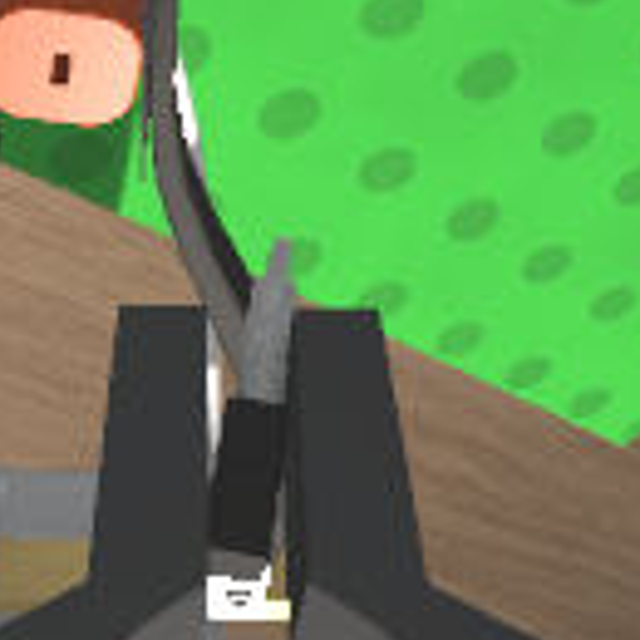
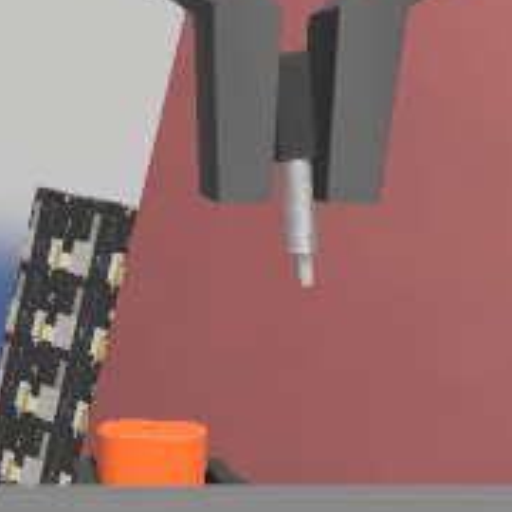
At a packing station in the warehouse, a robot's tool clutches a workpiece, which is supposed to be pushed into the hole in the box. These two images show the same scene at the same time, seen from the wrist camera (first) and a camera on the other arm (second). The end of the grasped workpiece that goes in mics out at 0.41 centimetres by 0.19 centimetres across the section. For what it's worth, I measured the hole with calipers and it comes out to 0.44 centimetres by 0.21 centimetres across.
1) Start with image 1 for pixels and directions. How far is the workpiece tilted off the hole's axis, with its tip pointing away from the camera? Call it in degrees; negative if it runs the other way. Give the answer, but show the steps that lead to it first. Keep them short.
Tip at (281, 249)
30 mm back along its center line: (241, 509)
If it were straight, that would be at (298, 485)
The difference has a component of 31.7 px away from the camera
At about 6.6 px/mm, that's 31.7 / 6.6 = 4.8 mm
Its back end leans asin(4.8 / 30) = 9° that way, so its tip points towards the camera
So: -9
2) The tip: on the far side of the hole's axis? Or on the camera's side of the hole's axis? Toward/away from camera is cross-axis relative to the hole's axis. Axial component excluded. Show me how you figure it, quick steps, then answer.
Image 1: tip at (281, 249), hole at (60, 70)
Image 2: tip at (305, 282), hole at (152, 428)
Let g be the gap along the axis, d the offset away from image 1's camera, and s the offset to the right in image 1
s ≈ 23.6 mm
In image 1 it looks 16.0 mm out along the axis: 0.6 g + 0.79 d - 0.1 s = 16.0
In image 2 it looks 23.7 mm out along the axis: 0.98 g - 0.17 d + 0.03 s = 23.7
Solving: g = 24.3 mm, d = 4.8 mm
So: far side
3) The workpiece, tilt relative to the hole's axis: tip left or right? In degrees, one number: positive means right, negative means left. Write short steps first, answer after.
Tip at (281, 249)
30 mm back along its center line: (241, 509)
If it were straight, that would be at (298, 485)
The difference has a component of 53.1 px left
At about 11.08 px/mm, that's 53.1 / 11.08 = 4.8 mm
Its back end leans asin(4.8 / 30) = 9° that way, so its tip points right
So: 9
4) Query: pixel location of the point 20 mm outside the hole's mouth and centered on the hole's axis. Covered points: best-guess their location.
(49, 186)
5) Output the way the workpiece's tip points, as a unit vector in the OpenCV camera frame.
[0.16, -0.85, 0.50]
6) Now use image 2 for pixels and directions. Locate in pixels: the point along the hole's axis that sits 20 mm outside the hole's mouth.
(153, 308)
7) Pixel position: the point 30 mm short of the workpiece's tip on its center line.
(289, 91)
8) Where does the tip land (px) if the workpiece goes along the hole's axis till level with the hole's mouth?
(300, 432)
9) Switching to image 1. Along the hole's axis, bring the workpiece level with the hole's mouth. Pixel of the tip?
(269, 103)
